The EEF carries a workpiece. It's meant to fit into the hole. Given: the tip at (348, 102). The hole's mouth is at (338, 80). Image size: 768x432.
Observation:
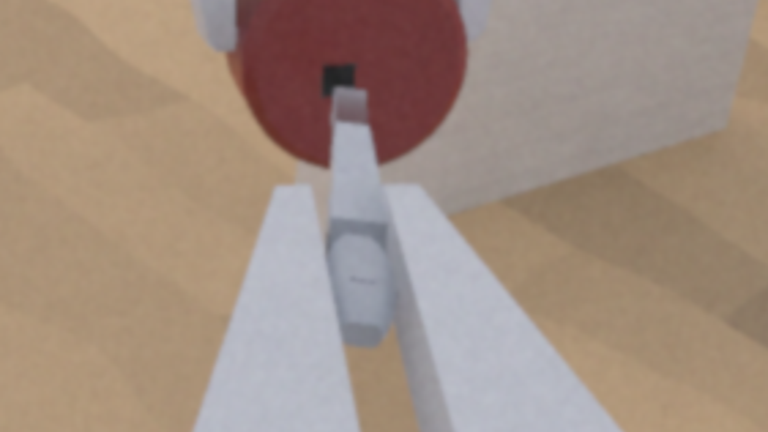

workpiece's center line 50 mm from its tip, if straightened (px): (456, 250)
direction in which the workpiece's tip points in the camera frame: [0.05, -0.37, 0.93]
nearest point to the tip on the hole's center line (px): (357, 105)
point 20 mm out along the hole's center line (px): (374, 128)
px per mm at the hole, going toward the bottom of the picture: 7.2
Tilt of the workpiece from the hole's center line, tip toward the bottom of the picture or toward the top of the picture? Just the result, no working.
up
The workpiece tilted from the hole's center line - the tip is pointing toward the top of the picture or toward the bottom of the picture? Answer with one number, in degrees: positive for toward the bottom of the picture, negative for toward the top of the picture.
-2
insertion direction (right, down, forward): [-0.16, -0.33, 0.93]
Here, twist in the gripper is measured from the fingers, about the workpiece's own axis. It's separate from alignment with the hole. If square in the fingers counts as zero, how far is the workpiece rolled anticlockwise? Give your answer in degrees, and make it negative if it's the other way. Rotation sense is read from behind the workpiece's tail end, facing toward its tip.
-6
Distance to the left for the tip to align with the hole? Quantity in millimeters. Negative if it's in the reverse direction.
-1.2
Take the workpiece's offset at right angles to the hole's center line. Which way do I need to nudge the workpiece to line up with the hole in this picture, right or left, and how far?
Right, 1.2 mm
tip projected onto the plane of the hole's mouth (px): (329, 77)
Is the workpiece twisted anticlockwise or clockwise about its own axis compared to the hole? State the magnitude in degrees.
clockwise, 6 deg
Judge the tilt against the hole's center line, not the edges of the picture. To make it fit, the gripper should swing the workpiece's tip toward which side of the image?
Left
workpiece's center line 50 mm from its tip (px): (357, 269)
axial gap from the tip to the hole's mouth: 10.9 mm
